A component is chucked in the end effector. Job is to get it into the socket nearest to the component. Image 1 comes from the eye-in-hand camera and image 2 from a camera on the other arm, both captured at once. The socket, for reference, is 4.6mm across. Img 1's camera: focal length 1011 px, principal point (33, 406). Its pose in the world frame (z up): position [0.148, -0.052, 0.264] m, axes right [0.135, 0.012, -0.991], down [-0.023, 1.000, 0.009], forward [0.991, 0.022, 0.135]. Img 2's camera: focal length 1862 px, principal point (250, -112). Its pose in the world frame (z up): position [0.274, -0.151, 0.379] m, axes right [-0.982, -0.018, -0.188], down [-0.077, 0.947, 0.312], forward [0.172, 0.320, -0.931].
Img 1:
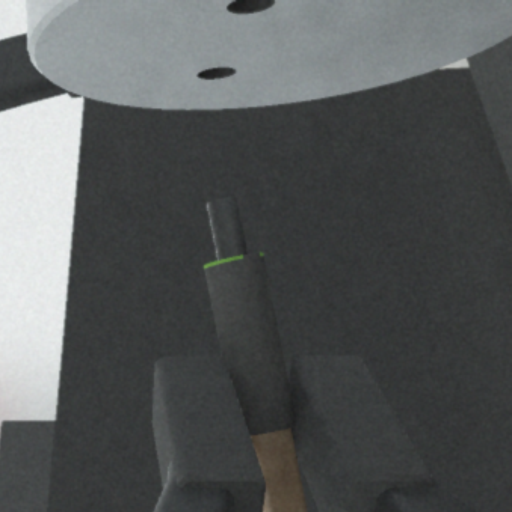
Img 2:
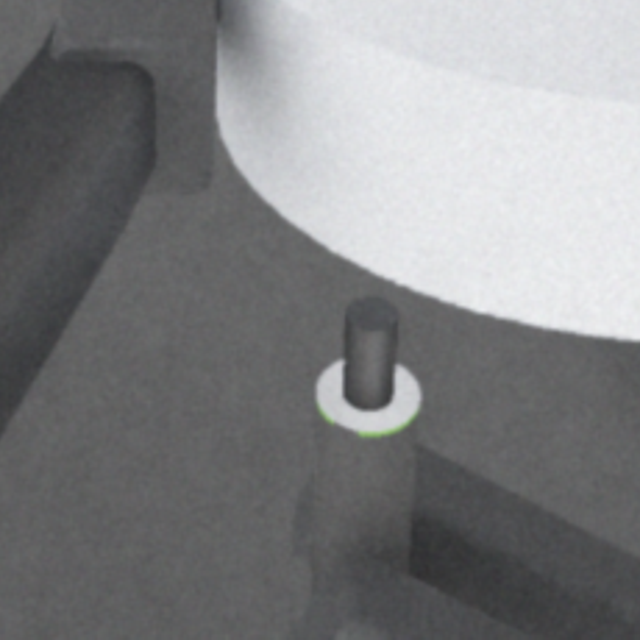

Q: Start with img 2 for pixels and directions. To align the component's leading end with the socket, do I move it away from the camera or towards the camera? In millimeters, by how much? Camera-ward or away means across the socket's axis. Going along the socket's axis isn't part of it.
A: Towards, 0.6 mm
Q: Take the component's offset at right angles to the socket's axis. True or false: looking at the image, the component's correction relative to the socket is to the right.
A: True
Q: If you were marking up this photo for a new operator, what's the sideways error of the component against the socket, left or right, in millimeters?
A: Left, 5.8 mm
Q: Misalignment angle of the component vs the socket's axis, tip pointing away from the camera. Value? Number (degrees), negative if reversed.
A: -8
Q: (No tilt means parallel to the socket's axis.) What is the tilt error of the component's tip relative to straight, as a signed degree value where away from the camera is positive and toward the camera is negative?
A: -8°
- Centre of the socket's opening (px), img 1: (216, 73)
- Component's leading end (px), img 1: (221, 200)
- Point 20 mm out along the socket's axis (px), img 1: (225, 229)
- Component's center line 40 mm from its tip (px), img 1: (279, 491)
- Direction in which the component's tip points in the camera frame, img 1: [-0.20, -0.98, -0.02]
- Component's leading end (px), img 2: (372, 313)
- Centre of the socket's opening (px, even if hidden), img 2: (460, 142)
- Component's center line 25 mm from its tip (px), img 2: (360, 546)
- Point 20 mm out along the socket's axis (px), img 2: (446, 376)
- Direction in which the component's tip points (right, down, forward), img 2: [0.00, -0.87, -0.49]
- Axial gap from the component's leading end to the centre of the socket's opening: 15.2 mm
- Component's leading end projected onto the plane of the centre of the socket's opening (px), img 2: (379, 133)
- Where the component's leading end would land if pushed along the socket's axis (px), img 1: (215, 86)
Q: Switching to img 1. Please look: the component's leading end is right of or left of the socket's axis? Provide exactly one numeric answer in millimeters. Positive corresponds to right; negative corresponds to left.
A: -0.2
